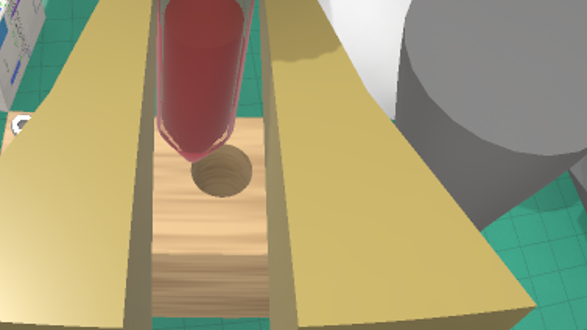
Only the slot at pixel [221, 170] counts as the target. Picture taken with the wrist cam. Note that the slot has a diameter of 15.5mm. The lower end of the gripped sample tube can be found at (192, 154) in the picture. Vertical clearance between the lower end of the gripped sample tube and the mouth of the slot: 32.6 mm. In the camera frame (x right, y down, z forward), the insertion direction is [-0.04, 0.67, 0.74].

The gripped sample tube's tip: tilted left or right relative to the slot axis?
left
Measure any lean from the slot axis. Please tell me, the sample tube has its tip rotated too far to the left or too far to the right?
Too far to the left.
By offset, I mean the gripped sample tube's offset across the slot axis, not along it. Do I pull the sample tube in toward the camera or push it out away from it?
Push it out away from the camera, 14.4 mm.
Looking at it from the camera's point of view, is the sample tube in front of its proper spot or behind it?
front
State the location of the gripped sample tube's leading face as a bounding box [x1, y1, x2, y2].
[183, 146, 201, 162]
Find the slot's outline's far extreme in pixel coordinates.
(222, 143)
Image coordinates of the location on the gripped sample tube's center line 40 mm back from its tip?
(203, 30)
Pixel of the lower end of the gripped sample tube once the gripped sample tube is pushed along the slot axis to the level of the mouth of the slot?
(192, 220)
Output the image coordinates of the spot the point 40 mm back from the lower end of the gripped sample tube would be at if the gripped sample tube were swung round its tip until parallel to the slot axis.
(192, 30)
